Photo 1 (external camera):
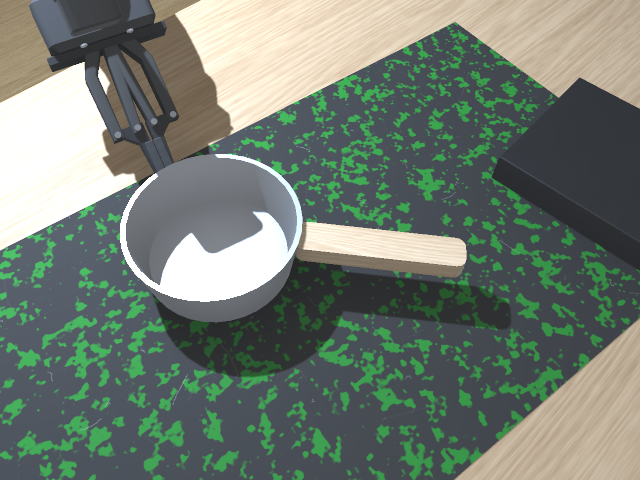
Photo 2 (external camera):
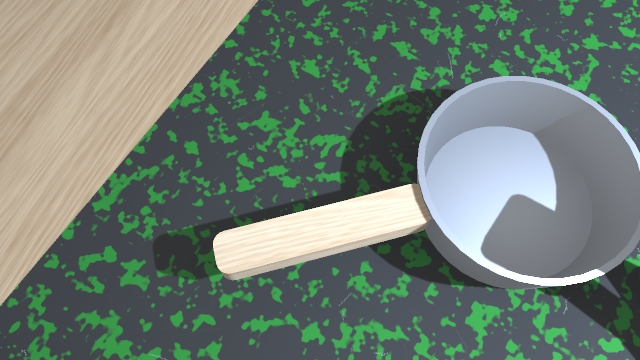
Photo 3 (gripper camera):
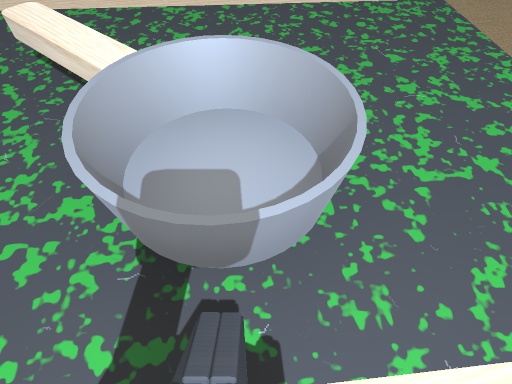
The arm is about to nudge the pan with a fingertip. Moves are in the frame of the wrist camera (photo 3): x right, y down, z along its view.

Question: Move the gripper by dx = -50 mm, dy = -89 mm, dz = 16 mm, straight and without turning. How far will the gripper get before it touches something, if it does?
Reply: About 25 mm
